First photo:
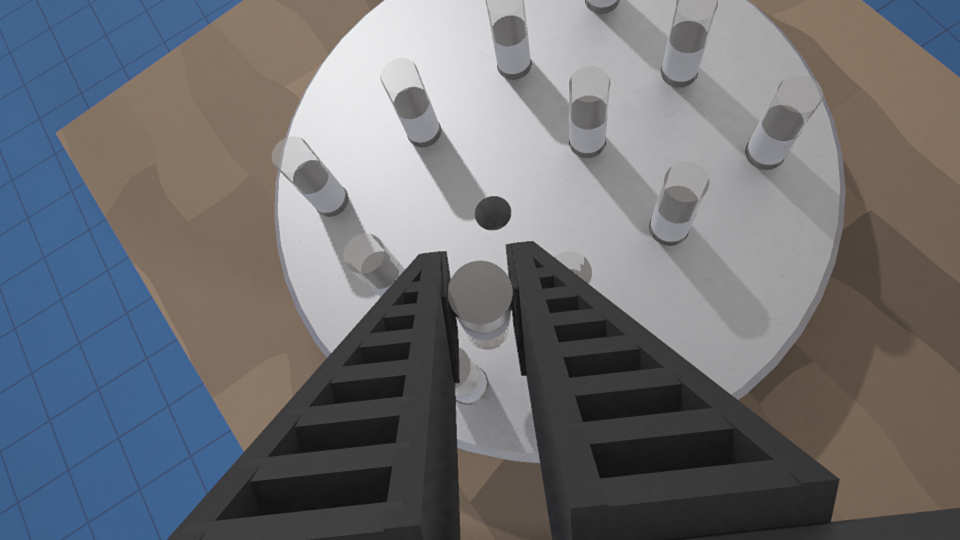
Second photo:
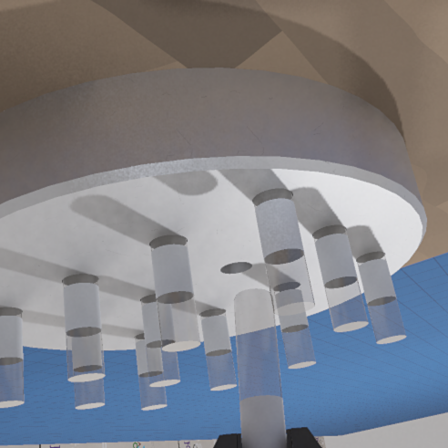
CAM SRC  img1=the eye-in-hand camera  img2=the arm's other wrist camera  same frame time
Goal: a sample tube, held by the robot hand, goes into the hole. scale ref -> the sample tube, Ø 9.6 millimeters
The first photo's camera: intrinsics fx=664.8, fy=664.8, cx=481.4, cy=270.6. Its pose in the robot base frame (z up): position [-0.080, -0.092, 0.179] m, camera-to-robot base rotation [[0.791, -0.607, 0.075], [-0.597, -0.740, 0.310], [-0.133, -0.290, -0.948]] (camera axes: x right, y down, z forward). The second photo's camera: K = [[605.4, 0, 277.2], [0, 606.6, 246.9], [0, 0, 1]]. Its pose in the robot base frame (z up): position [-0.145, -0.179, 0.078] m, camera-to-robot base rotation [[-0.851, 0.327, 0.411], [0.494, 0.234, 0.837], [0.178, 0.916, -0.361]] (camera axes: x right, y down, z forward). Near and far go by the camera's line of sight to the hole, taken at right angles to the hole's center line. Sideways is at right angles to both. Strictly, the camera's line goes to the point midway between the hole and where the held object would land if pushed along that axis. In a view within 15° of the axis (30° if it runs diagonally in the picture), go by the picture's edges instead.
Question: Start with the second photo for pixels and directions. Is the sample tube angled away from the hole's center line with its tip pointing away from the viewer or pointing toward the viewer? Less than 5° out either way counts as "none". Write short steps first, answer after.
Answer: If it were straight, the sample tube would be seen about 73° from end-on
It's seen about 66° from end-on
Its tail end leans 73 - 66 = 7° toward the viewer, so its tip points away from the viewer
Answer: Away
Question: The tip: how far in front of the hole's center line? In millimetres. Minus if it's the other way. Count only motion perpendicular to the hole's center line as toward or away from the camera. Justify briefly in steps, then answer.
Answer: The second photo: tip at (253, 295), hole at (236, 268)
The first photo: tip at (487, 328), hole at (493, 213)
Let g be the gap along the axis, d the offset away from the second photo's camera, and s the offset to the right in the second photo
s ≈ 3.3 mm
In the second photo it looks 7.4 mm out along the axis: 0.94 g + 0.34 d = 7.4
In the first photo it looks -24.2 mm out along the axis: 0.39 g + 0.91 d + 0.14 s = -24.2
Solving: g = 20.9 mm, d = -36.1 mm
Answer: 36.1
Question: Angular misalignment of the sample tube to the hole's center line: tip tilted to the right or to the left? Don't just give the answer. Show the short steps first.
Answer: Tip at (253, 295)
30 mm back along its center line: (262, 421)
If it were straight, that would be at (274, 421)
The difference has a component of 11.9 px to the left
At about 4.5 px/mm, that's 11.9 / 4.5 = 2.6 mm
Its tail end leans asin(2.6 / 30) = 5° that way, so its tip points to the right
Answer: Right
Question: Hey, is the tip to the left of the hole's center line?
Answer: No
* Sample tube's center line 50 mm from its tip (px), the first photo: (480, 293)
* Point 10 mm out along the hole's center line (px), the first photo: (488, 198)
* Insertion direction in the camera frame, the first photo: [0.13, 0.29, 0.95]
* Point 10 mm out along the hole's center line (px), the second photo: (241, 298)
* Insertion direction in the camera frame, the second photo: [-0.18, -0.92, 0.36]
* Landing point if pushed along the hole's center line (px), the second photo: (239, 218)
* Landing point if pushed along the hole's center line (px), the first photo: (498, 345)
